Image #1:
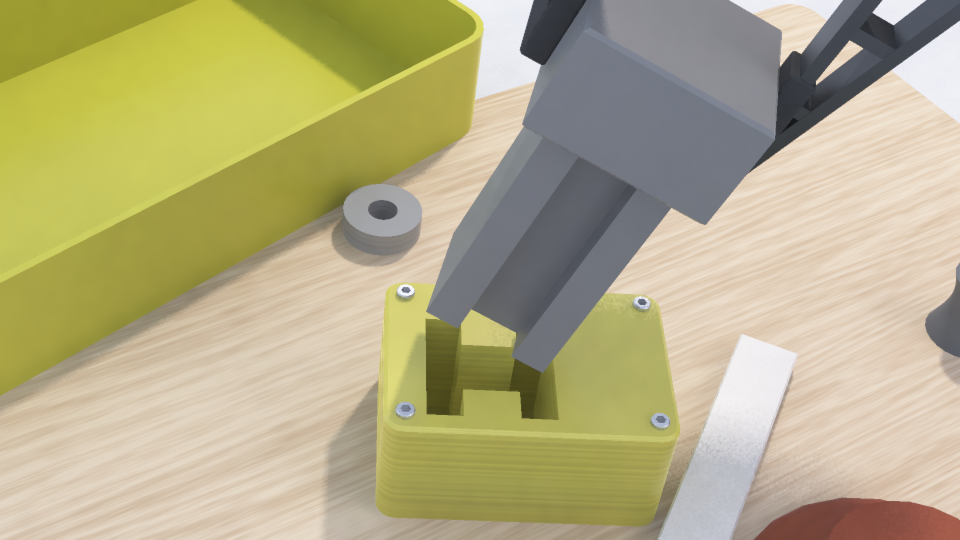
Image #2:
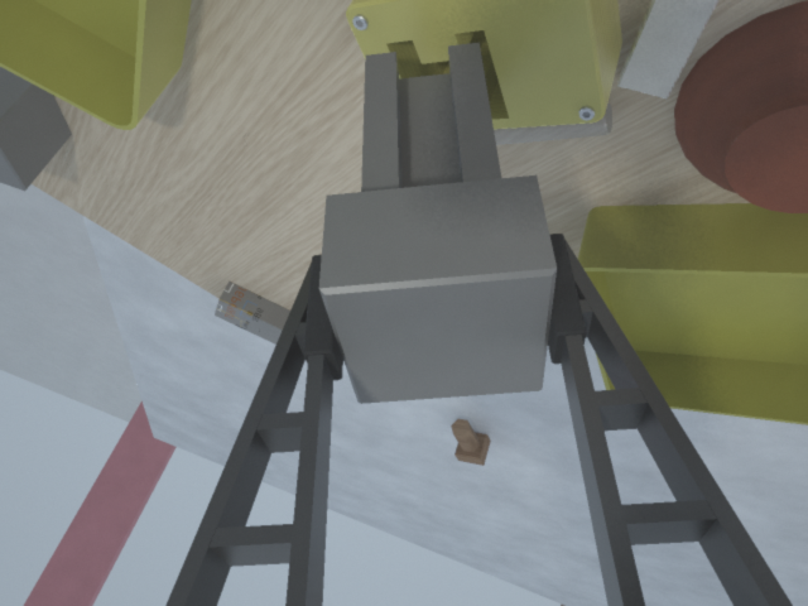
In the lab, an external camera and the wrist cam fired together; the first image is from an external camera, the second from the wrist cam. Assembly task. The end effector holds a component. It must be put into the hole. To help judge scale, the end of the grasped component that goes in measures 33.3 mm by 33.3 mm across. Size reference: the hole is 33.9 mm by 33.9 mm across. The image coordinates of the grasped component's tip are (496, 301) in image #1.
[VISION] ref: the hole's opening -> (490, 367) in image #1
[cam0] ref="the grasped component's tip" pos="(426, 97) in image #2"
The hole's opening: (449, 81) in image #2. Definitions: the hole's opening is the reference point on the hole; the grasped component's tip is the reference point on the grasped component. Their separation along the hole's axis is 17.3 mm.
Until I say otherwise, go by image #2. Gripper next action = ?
Tilt the component's rear end 17° left and 13° away from the camera, pivoting on its tip. Twist it 14° counterclockwise, as seen from its rear end. Move the component 4.5 mm right and 5.9 mm away from the camera. Then push it straight in.

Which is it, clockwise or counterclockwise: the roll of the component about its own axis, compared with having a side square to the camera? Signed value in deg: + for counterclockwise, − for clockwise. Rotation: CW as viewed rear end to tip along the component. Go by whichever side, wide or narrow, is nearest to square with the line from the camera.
1
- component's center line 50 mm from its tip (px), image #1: (592, 167)
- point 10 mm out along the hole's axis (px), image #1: (494, 341)
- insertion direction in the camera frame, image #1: [-0.10, 0.72, 0.68]
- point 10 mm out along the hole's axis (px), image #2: (440, 101)
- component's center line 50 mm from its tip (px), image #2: (434, 210)
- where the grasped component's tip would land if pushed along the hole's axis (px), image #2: (442, 62)
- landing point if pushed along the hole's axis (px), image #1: (489, 347)
